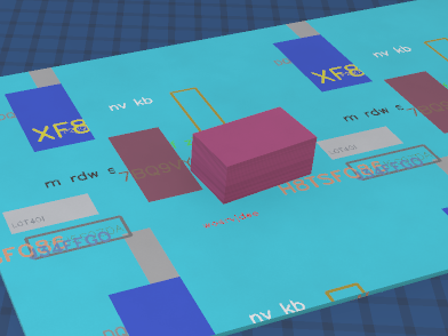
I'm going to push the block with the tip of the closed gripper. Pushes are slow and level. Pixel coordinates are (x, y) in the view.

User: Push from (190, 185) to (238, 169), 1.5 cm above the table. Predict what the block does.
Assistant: It slides, and turns counterclockwise by about 15° (seen from above).
